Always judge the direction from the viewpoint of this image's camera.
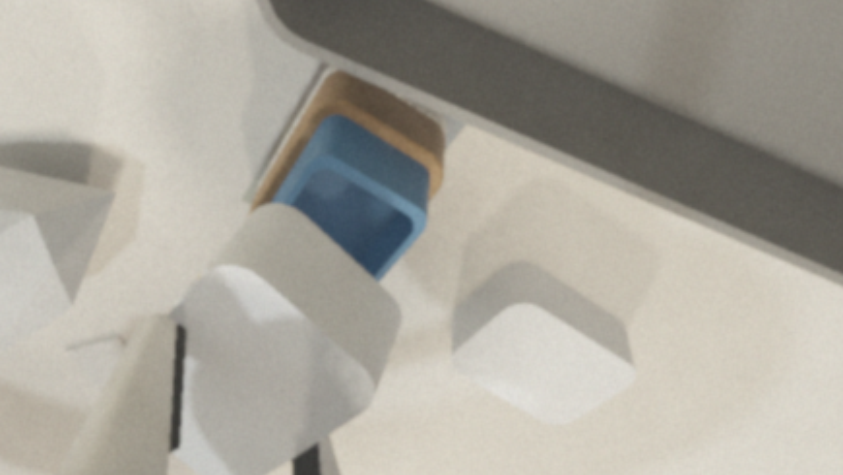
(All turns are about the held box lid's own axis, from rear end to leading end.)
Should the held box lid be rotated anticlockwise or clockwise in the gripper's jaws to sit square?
clockwise
